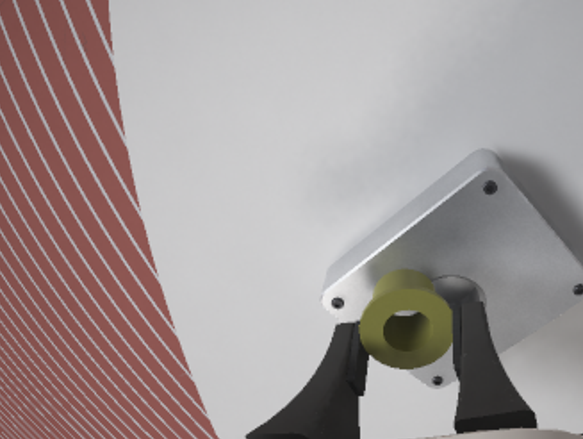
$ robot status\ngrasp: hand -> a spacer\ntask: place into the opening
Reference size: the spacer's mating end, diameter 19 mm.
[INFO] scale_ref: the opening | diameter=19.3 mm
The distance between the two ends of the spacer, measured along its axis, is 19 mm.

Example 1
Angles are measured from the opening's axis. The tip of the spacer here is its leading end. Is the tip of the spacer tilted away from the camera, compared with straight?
Yes
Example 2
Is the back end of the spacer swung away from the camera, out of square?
No
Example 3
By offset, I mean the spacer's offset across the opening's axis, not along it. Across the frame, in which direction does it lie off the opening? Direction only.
left
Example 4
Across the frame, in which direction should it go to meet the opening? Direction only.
right
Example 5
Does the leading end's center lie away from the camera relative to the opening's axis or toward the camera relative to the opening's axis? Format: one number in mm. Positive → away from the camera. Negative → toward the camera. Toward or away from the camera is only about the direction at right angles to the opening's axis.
-5.6
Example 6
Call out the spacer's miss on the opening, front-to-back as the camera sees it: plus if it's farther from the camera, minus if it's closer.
-5.6 mm
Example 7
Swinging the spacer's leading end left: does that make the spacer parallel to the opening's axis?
no
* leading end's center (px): (404, 297)
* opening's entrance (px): (449, 305)
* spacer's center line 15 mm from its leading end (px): (407, 323)
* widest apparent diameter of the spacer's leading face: 63 px
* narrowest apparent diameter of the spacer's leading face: 55 px
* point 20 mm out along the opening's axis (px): (454, 350)
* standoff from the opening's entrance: 1.8 mm
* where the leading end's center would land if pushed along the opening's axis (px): (404, 293)
